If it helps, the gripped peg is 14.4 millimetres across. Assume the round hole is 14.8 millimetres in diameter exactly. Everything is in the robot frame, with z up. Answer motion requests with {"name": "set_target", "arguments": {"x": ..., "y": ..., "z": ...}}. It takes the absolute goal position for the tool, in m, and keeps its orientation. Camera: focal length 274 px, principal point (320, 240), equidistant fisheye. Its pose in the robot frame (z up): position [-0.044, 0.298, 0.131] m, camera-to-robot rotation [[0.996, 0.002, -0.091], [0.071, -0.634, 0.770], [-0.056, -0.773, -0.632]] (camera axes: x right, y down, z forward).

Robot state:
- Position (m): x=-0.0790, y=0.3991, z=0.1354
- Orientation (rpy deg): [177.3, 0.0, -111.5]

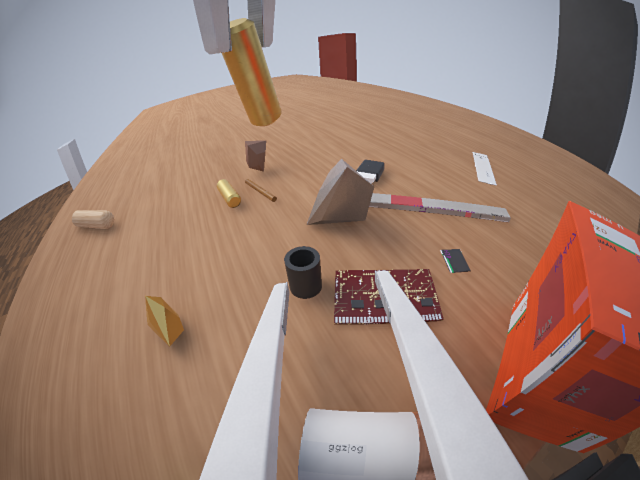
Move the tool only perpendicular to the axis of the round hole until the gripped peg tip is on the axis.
{"name": "set_target", "arguments": {"x": -0.0705, "y": 0.3963, "z": 0.1354}}
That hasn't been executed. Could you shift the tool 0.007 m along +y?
{"name": "set_target", "arguments": {"x": -0.0790, "y": 0.4061, "z": 0.1354}}
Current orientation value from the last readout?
[177.3, 0.0, -111.5]
